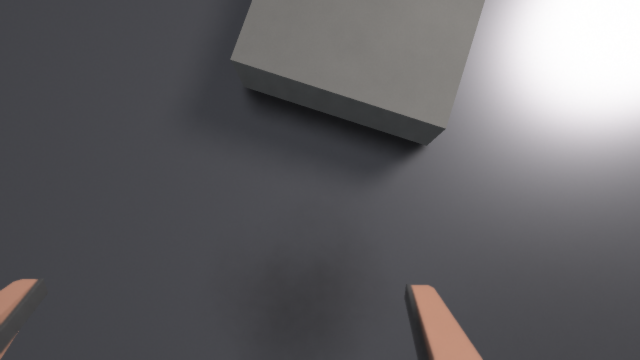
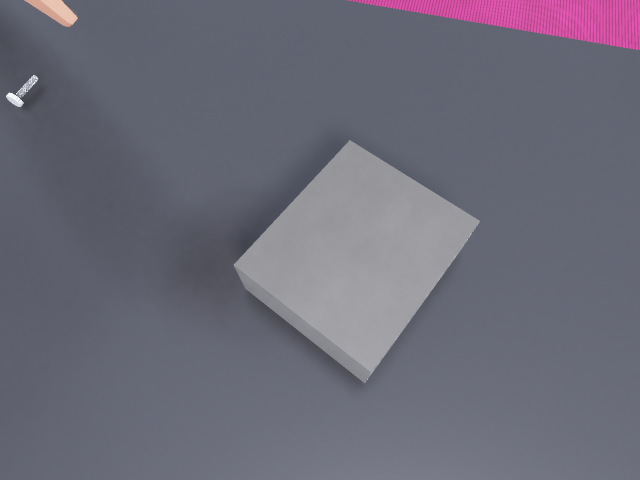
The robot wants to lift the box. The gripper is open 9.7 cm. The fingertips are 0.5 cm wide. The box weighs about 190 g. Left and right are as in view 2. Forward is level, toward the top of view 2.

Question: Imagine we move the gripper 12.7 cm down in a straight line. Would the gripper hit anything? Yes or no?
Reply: No
